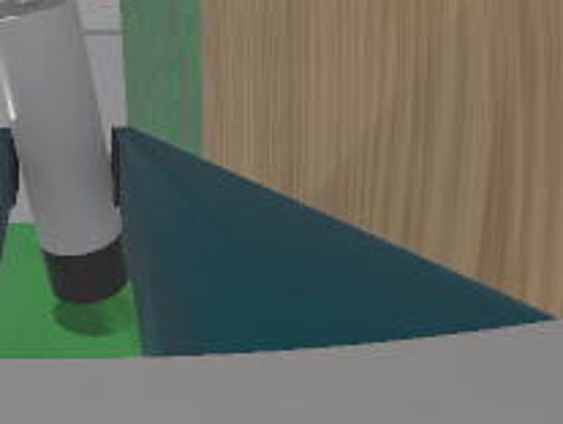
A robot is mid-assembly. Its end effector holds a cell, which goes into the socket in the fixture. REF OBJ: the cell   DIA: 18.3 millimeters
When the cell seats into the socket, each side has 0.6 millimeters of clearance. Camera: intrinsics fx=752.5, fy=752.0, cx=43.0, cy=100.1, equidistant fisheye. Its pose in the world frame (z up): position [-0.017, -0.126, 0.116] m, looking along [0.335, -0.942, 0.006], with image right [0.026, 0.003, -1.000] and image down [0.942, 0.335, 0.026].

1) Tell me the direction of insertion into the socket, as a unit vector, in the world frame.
[1.00, 0.00, 0.00]
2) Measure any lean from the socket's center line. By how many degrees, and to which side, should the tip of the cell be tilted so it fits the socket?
10° to the left
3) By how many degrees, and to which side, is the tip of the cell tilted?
10° to the right
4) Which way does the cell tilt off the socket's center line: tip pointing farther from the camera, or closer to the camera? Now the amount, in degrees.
farther, 2°
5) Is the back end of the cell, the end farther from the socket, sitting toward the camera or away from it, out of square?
Toward the camera
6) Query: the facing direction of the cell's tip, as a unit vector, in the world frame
[0.98, -0.02, -0.18]
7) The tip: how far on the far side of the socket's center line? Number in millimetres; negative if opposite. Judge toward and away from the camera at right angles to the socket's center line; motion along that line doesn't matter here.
-2
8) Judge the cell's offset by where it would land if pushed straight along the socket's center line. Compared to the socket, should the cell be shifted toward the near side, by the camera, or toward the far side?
Toward the far side, 2 mm.
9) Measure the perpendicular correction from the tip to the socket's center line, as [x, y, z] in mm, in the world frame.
[0.0, -2.0, -1.2]
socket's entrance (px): [94, 311]
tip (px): [90, 280]
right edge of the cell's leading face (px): [130, 274]
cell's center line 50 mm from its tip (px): [45, 74]
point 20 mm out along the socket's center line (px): [95, 238]
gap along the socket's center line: 10 mm
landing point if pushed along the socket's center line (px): [90, 316]
